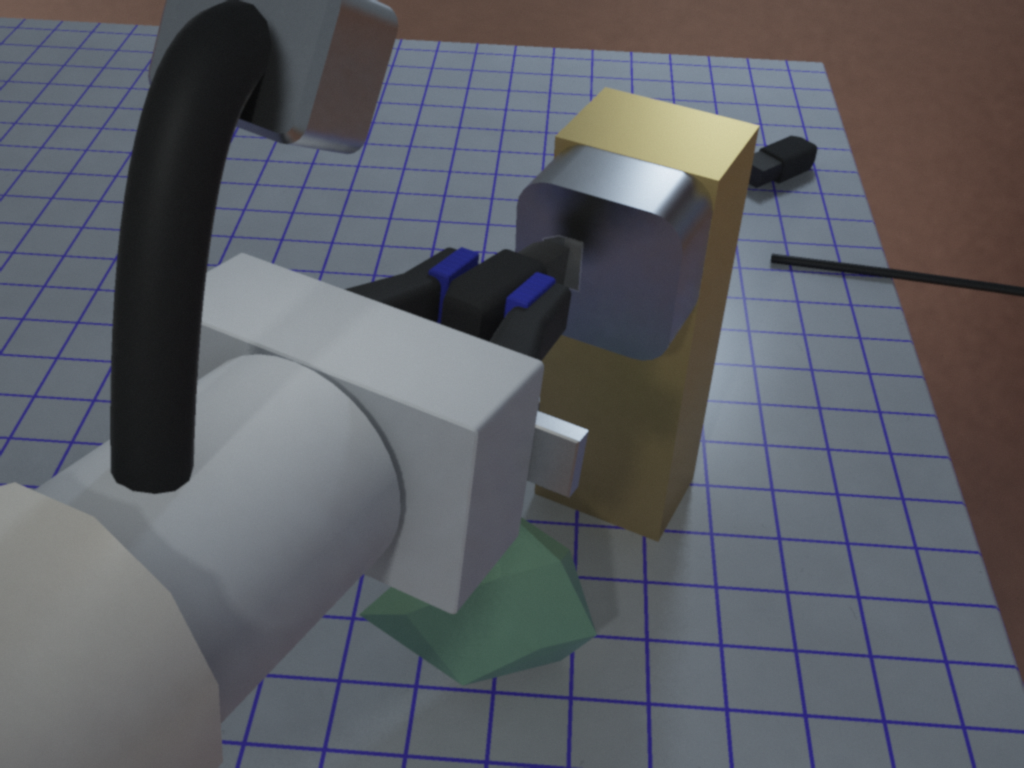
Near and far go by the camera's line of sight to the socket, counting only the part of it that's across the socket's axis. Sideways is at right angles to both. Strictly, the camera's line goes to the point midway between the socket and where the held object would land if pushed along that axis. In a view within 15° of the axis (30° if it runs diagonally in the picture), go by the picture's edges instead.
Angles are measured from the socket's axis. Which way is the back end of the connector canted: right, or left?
It's canted left.
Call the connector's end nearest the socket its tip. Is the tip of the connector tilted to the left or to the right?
The tip is tilted to the right.
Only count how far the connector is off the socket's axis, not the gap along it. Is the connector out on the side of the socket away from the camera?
No
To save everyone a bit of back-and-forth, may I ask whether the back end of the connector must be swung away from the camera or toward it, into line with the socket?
Away
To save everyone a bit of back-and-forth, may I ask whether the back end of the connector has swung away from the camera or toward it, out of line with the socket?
Toward
